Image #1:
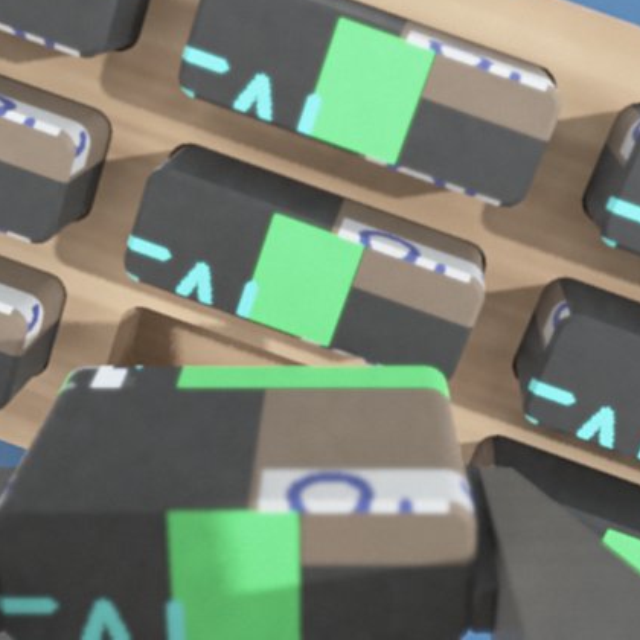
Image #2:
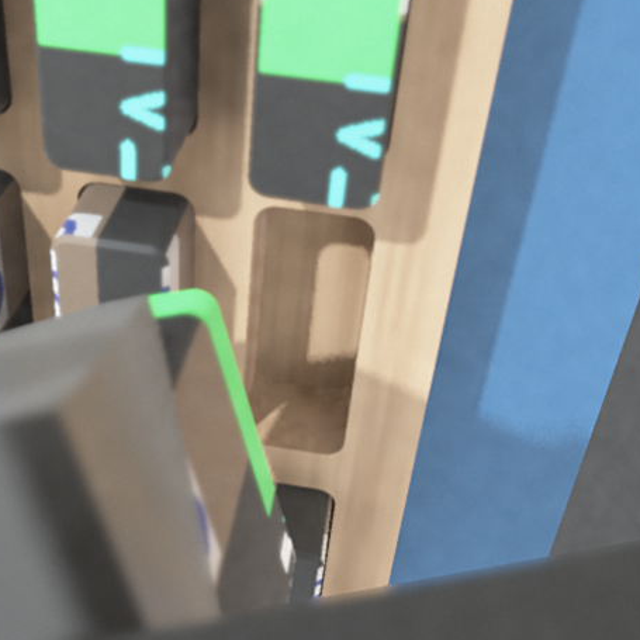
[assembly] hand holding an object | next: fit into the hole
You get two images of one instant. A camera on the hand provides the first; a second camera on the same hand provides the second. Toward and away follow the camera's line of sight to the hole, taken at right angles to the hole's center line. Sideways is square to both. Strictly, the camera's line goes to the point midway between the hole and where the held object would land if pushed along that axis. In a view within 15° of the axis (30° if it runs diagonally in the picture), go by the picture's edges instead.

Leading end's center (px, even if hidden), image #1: [257, 423]
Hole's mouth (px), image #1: [259, 405]
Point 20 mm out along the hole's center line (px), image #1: [223, 496]
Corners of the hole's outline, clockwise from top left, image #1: [125, 299], [429, 408], [389, 507], [95, 402]
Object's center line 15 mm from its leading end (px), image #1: [243, 514]
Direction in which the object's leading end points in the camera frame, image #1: [0.00, -0.30, 0.96]
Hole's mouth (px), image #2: [302, 341]
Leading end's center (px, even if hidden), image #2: [201, 441]
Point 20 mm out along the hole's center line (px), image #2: [278, 464]
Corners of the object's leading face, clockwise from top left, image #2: [98, 306], [209, 290], [293, 560], [194, 568]
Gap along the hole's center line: 19.3 mm
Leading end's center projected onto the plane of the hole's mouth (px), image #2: [235, 326]
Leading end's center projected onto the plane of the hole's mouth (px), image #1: [287, 346]
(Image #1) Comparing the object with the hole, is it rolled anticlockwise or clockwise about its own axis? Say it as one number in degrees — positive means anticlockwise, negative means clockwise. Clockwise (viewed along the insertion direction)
19
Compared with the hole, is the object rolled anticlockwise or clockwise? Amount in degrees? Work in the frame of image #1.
Anticlockwise, 19°
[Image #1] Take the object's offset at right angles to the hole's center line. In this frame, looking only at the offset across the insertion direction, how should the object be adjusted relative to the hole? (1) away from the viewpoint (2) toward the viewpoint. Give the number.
1
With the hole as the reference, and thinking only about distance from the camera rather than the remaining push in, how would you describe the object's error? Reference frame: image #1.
Closer to the camera than the target
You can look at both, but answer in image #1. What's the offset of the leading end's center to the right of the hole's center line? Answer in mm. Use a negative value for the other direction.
0.5
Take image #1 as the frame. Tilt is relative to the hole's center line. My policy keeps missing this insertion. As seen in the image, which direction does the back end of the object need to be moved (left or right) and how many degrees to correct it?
Left, 6 degrees
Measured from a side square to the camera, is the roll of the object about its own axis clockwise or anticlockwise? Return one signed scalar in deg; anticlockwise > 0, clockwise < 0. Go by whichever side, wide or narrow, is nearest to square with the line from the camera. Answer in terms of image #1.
9
